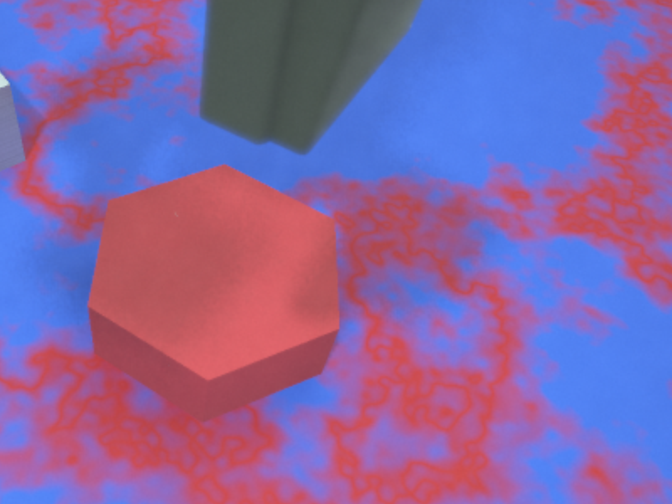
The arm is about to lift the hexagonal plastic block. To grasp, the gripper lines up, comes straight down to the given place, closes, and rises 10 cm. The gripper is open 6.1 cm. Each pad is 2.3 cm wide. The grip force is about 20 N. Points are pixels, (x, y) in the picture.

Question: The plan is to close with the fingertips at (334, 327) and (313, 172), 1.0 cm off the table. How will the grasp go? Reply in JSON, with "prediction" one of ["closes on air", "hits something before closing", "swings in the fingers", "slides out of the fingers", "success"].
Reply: {"prediction": "hits something before closing"}
